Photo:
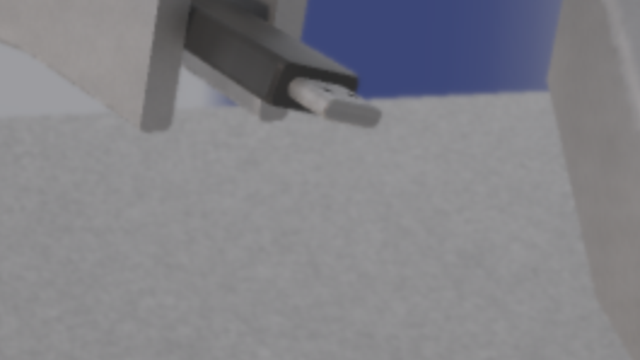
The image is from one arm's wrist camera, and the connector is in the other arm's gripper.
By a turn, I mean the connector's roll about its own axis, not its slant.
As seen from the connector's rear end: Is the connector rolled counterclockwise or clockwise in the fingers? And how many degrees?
counterclockwise, 13°
